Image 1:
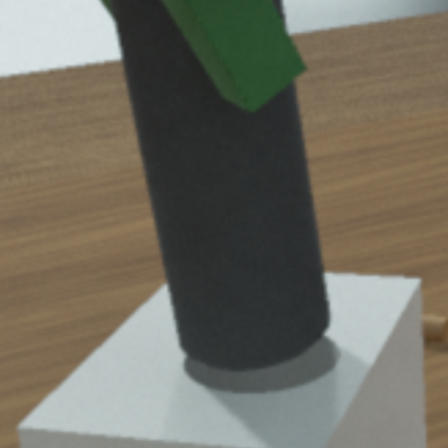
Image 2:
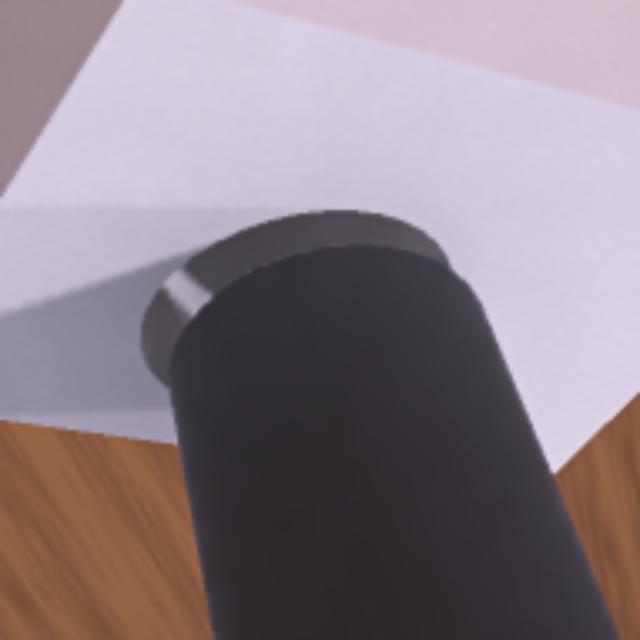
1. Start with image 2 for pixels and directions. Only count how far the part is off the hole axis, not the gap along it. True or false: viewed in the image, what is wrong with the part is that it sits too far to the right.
True
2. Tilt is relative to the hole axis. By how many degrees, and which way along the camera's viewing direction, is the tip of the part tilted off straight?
5.9° away from the camera
